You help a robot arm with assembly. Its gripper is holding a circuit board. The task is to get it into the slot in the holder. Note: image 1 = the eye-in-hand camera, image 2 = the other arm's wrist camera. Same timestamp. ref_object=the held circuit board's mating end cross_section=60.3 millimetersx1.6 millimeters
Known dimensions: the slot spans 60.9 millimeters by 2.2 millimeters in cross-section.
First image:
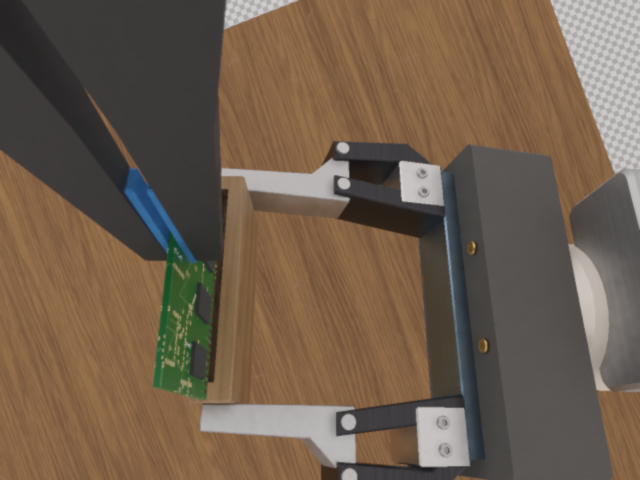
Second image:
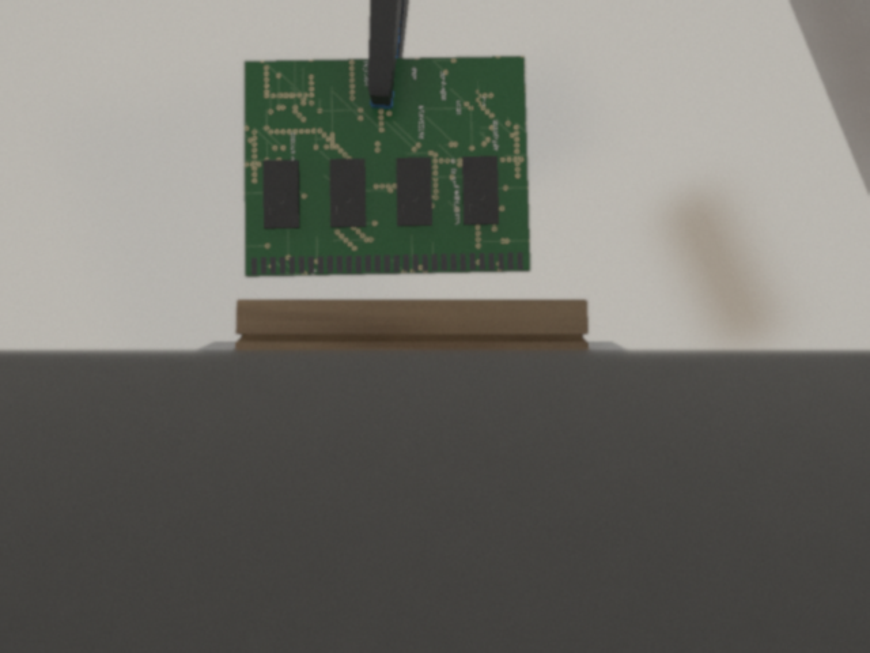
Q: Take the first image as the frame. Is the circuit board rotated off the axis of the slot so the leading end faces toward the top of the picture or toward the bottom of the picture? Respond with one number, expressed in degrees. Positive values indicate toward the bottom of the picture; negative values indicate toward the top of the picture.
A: -1

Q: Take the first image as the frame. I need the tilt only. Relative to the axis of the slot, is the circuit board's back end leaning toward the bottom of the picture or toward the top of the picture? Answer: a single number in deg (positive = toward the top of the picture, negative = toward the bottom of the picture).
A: -1

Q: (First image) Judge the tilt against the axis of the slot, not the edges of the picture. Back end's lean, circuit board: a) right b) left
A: a

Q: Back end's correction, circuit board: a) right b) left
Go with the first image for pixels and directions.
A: b

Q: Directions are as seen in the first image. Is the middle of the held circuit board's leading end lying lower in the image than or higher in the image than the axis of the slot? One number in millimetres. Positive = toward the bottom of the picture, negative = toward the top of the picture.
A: 5.3

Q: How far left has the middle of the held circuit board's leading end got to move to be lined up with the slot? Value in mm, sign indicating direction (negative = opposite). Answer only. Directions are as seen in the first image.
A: -0.2
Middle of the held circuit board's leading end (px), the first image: [212, 290]
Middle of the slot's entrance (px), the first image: [218, 278]
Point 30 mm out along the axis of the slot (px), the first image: [195, 243]
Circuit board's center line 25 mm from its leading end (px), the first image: [194, 263]
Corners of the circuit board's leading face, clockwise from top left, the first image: [216, 198], [221, 198], [206, 396], [200, 396]
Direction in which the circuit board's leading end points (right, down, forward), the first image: [-0.03, 0.35, 0.94]
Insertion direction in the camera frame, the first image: [0.00, 0.37, 0.93]
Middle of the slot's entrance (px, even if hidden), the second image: [412, 302]
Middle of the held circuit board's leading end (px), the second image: [388, 274]
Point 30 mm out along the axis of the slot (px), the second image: [413, 163]
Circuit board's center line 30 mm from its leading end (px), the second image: [385, 134]
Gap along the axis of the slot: 6.0 mm
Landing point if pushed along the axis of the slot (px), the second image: [387, 302]
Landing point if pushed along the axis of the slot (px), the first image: [216, 295]
